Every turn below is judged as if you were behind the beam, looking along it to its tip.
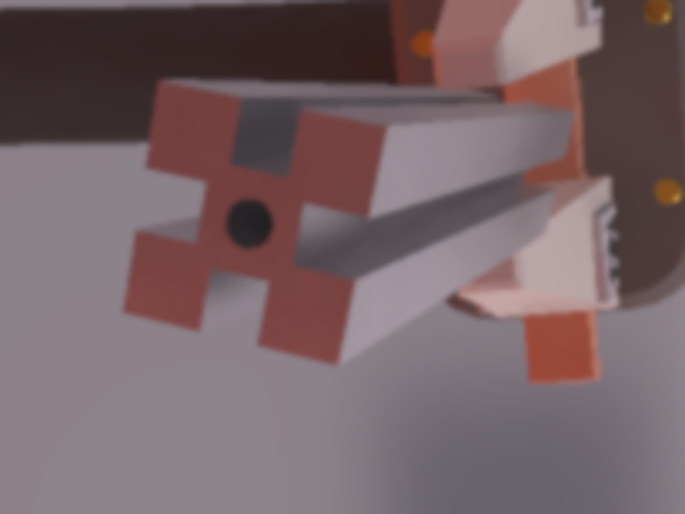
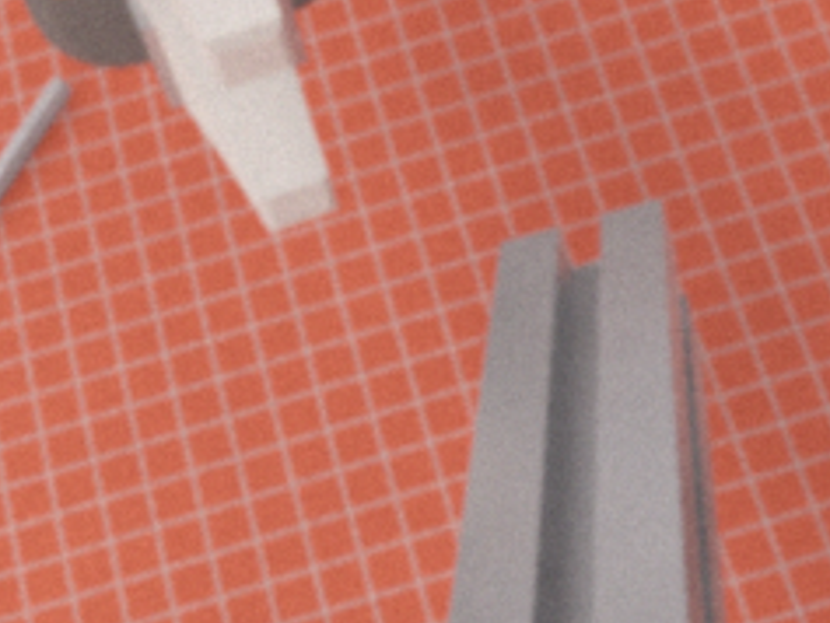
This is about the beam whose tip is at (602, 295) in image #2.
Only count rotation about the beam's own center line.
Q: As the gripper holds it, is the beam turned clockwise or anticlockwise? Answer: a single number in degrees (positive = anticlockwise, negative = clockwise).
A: +18
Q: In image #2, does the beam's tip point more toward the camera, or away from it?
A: Away
